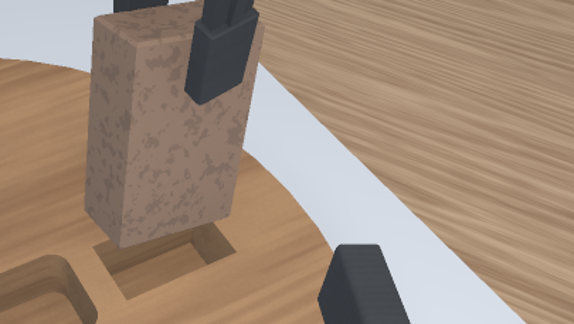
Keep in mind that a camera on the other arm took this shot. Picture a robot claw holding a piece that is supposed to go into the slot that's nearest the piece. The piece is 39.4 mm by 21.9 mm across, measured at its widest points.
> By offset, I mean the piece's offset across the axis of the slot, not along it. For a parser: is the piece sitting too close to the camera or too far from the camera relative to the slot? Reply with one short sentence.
It is too far from the camera.
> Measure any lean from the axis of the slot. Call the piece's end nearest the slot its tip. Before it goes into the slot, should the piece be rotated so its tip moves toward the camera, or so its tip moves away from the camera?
It should be rotated so its tip moves away from the camera.
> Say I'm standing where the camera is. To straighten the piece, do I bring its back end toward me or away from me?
Toward
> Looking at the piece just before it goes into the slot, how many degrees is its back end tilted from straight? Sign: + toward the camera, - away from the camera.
-16.2°
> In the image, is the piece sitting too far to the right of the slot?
No
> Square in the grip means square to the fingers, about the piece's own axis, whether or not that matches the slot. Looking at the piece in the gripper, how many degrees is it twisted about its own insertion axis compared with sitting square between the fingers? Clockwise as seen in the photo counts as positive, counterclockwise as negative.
9.1°
